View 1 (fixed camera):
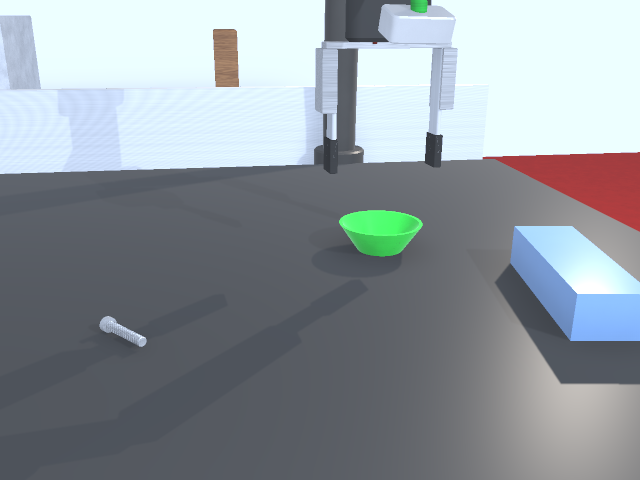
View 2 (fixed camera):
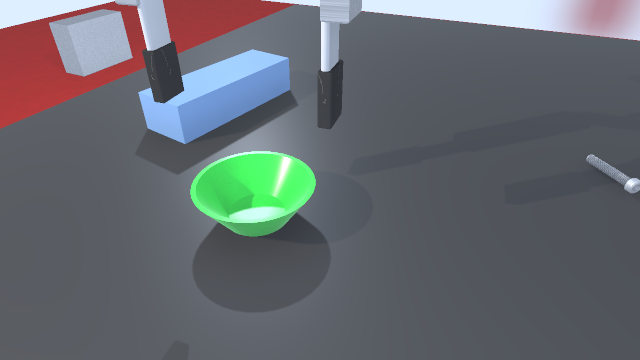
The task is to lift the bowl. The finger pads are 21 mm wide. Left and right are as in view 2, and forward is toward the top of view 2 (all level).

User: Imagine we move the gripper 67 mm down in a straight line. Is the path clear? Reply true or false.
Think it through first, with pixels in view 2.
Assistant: Path of the gripper's tip: (245, 107) to (254, 189)
Height above the table: 90 mm to 24 mm
Nothing is in the way.
Answer: true
